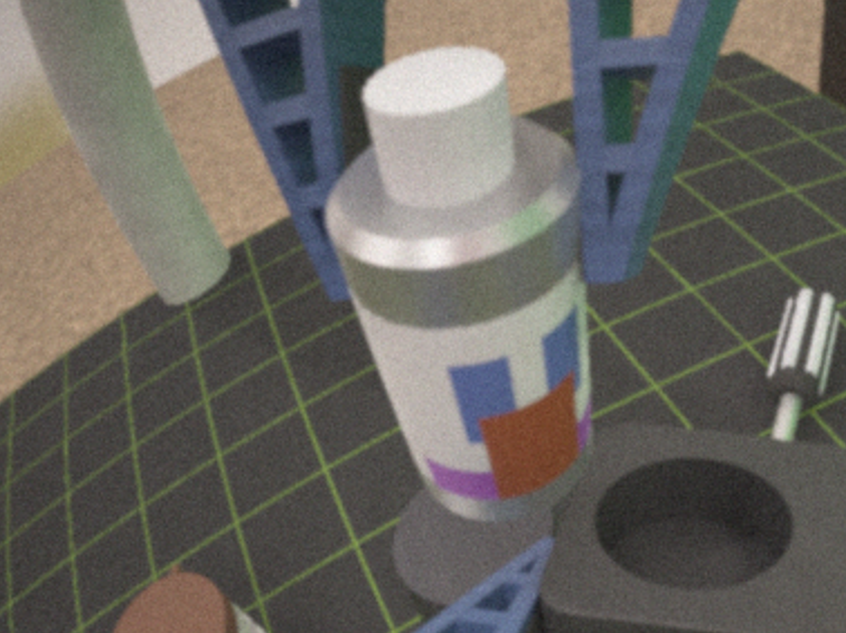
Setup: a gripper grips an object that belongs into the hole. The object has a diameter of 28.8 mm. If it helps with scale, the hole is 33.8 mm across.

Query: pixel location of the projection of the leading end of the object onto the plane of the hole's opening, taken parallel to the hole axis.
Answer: (514, 503)

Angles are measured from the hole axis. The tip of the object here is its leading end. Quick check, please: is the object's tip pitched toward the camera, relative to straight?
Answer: No

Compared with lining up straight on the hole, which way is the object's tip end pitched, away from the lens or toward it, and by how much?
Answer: Away from the lens, 19°

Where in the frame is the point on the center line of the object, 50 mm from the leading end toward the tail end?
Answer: (457, 215)

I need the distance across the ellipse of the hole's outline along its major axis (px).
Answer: 199 px

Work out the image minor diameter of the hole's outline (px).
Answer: 132 px

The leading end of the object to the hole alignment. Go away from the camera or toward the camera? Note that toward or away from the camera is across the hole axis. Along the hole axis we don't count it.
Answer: Toward

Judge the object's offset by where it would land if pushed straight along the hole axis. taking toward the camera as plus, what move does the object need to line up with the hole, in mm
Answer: +7.0 mm

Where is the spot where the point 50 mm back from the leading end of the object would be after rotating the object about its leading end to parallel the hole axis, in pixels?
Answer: (469, 156)

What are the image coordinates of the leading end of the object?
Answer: (506, 451)

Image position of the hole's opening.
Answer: (694, 517)

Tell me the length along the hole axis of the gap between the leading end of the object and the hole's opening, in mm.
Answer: 11.3 mm

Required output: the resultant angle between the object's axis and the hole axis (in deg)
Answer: 19°
